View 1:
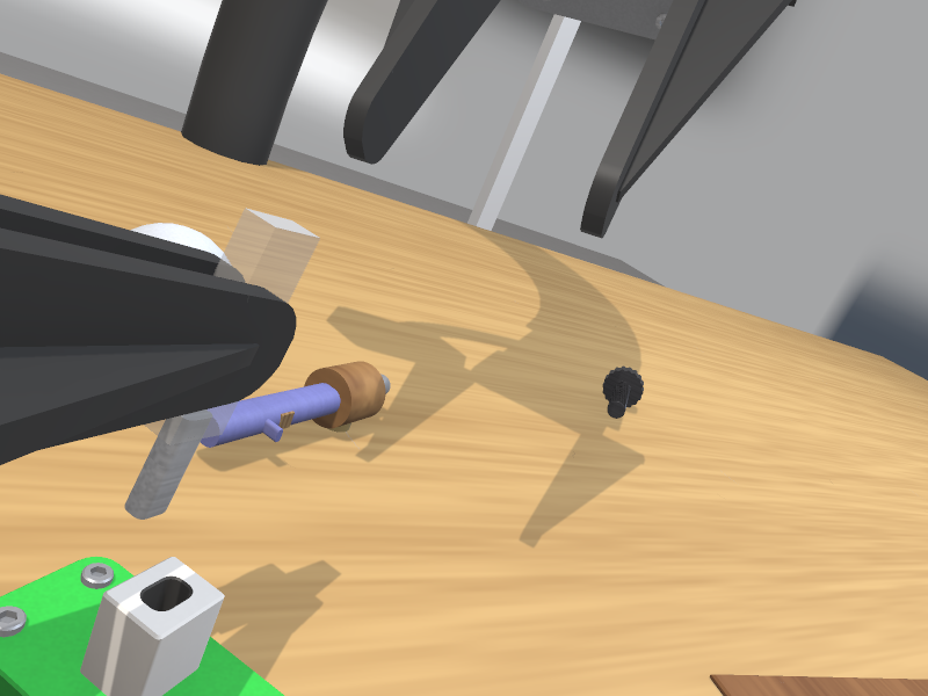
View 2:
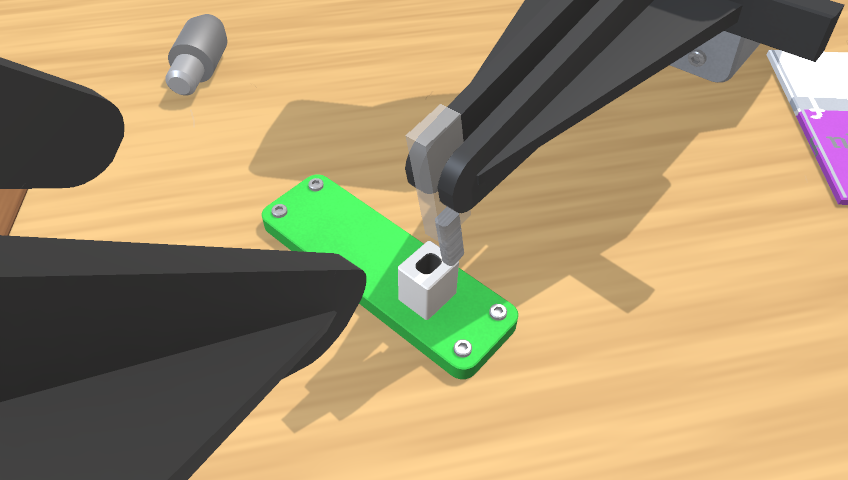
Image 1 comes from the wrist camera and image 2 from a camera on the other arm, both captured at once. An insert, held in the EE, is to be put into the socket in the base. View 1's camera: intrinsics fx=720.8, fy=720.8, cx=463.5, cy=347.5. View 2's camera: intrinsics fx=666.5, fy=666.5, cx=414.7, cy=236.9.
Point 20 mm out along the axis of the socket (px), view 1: (204, 482)
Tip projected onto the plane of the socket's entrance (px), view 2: (451, 279)

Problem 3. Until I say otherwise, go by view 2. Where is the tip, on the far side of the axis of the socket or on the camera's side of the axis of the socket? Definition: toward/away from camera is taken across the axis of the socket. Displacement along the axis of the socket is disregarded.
Camera's side
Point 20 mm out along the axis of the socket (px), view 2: (430, 214)
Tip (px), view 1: (144, 509)

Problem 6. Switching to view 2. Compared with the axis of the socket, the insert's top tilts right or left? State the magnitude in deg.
Left, 7°

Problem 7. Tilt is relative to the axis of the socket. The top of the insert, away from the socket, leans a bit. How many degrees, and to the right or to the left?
7° to the left
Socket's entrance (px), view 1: (167, 593)
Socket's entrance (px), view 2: (428, 263)
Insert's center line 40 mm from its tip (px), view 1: (262, 268)

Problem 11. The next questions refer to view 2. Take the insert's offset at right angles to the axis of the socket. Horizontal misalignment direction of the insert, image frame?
right

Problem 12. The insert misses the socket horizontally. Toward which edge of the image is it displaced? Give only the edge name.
right

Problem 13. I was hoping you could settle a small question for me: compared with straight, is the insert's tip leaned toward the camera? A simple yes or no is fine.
No
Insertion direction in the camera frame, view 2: [0.00, 0.65, 0.76]
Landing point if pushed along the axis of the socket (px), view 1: (128, 562)
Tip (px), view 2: (453, 256)
